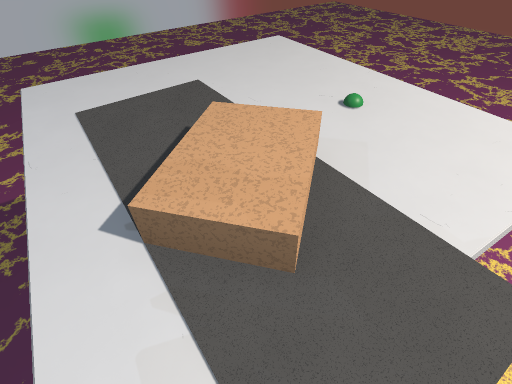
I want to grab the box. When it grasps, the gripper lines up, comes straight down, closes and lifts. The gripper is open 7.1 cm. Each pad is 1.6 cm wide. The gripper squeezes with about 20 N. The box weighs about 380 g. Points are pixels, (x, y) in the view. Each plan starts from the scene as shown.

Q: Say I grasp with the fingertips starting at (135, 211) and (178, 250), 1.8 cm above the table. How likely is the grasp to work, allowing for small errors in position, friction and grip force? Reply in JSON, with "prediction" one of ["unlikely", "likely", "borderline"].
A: {"prediction": "unlikely"}

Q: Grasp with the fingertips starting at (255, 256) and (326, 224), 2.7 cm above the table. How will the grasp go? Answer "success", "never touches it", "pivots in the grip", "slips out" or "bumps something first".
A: slips out
